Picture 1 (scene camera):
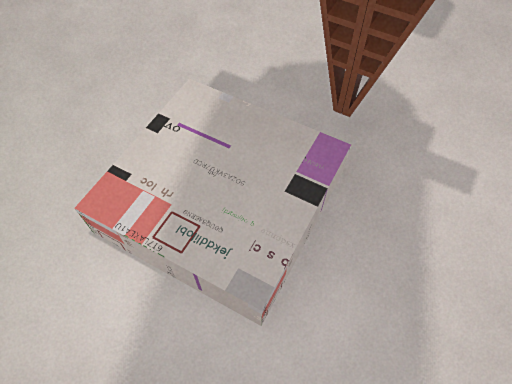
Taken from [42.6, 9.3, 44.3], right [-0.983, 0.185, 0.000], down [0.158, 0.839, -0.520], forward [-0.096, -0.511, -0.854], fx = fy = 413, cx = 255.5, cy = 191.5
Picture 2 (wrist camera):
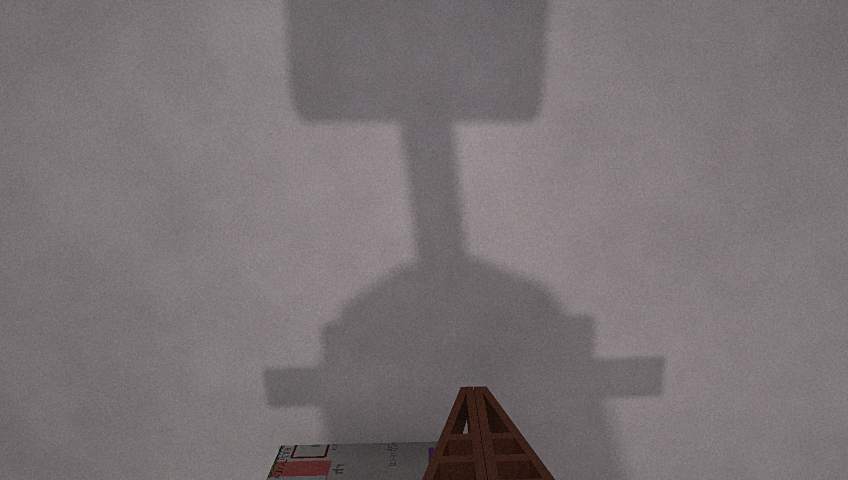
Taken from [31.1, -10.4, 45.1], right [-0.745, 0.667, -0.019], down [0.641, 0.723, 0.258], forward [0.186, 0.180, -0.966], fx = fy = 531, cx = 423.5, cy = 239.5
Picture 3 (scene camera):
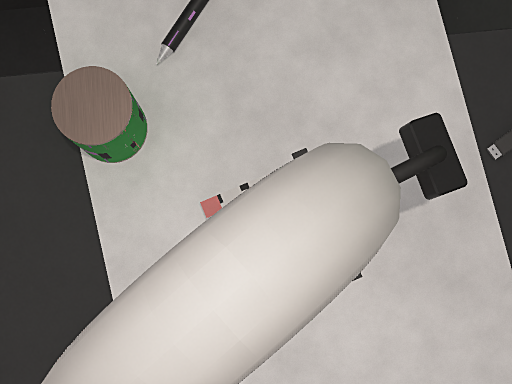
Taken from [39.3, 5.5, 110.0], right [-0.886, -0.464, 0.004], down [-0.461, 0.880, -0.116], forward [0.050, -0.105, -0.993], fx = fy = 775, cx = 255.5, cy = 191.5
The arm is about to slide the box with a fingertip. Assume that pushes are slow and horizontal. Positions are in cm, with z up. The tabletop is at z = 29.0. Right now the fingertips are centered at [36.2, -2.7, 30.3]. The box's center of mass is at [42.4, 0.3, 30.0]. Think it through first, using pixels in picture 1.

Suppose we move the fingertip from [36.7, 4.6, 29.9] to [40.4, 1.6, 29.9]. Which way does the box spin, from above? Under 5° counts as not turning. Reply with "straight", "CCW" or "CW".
Center of mass: [221, 188]
Path: [389, 264] to [275, 210]
Looking along the push, its line passes 0.2 cm right of the center of mass.
That leaves almost no lever to turn it.
Answer: straight
